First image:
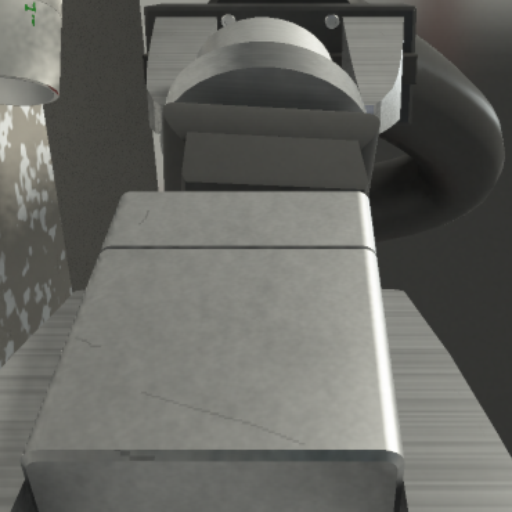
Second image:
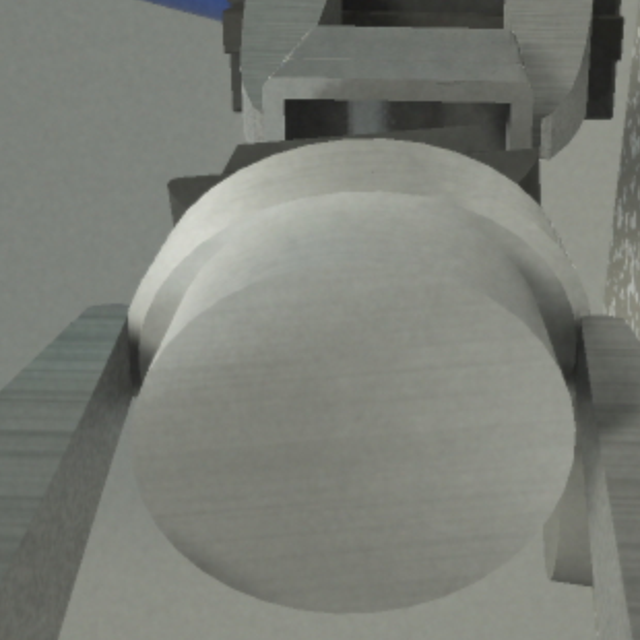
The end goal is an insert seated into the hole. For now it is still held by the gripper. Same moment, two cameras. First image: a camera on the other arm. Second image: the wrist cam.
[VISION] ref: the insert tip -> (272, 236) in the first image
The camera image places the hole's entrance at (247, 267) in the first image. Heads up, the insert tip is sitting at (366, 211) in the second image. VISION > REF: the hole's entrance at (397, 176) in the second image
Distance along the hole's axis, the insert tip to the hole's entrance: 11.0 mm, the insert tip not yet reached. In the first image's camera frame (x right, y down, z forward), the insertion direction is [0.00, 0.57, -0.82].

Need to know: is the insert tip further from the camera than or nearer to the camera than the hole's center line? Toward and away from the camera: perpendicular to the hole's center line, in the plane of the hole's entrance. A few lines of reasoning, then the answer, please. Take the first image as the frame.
The first image: tip at (272, 236), hole at (247, 267)
The second image: tip at (366, 211), hole at (397, 176)
Let g be the gap along the axis, d the offset away from the first image's camera, and s the offset to the right in the first image
s ≈ 3.5 mm
In the first image it looks 5.5 mm out along the axis: 0.59 g - 0.81 d + 0.02 s = 5.5
In the second image it looks 5.1 mm out along the axis: 0.27 g + 0.92 d + 0.27 s = 5.1
Solving: g = 11.0 mm, d = 1.3 mm
Answer: Further
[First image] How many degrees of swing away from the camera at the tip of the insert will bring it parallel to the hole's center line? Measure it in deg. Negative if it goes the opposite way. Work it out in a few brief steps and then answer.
Tip at (272, 236)
50 mm back along its center line: (265, 106)
If it were straight, that would be at (279, 111)
The difference has a component of 3.5 px nearer to the camera
At about 4.21 px/mm, that's 3.5 / 4.21 = 0.8 mm
Its tail end leans asin(0.8 / 50) = 1° that way, so its tip points further from the camera
Answer: -1
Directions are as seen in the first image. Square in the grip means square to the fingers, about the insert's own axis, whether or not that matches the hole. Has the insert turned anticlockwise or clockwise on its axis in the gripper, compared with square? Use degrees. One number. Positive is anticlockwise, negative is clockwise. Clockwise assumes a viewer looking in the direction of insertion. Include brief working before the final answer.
Across its tip, its midline runs from (185, 233) to (356, 239)
Square in the fingers, that would run from (186, 239) to (357, 233)
So it's rolled about 5° anticlockwise
Answer: +5
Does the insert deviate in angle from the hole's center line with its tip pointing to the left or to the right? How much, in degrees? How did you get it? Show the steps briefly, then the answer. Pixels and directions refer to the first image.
Tip at (272, 236)
50 mm back along its center line: (265, 106)
If it were straight, that would be at (279, 111)
The difference has a component of 14.7 px to the left
At about 4.55 px/mm, that's 14.7 / 4.55 = 3.2 mm
Its tail end leans asin(3.2 / 50) = 4° that way, so its tip points to the right
Answer: 4 deg right
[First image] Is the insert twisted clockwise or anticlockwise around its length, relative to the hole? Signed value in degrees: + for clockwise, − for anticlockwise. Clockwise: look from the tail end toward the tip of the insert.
-5
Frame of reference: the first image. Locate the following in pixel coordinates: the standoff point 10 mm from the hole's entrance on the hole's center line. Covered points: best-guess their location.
(251, 231)
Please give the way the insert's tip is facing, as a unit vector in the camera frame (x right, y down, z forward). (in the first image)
[0.06, 0.59, -0.81]
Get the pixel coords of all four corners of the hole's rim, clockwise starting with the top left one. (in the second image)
(283, 98), (511, 103), (505, 251), (288, 247)
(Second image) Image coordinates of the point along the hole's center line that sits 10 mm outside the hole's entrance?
(393, 197)
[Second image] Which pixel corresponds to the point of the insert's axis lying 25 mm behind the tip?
(363, 274)
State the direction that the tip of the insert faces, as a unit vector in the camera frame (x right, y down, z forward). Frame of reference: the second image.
[-0.04, -0.33, 0.94]
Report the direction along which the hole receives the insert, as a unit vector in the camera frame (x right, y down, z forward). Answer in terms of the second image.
[0.02, -0.35, 0.94]
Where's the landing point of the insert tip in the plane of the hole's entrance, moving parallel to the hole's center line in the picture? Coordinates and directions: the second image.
(372, 187)
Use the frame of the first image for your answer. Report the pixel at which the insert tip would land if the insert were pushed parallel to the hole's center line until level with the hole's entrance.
(269, 275)
